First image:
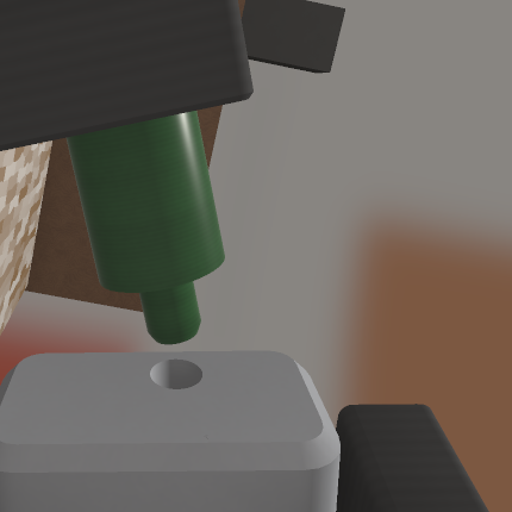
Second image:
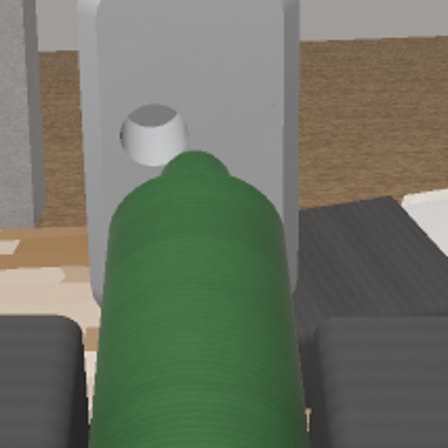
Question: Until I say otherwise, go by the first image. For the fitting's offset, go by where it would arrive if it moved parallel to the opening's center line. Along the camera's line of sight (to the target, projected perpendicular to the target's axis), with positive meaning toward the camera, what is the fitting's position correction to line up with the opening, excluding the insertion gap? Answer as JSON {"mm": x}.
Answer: {"mm": -3}

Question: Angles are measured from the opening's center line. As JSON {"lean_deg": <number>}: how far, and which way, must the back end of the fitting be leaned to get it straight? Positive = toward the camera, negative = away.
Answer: {"lean_deg": 4}

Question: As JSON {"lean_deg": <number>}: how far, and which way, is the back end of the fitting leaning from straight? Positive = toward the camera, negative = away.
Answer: {"lean_deg": -4}

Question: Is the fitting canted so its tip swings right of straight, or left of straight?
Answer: Right

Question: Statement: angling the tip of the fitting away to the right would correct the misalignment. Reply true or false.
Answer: false
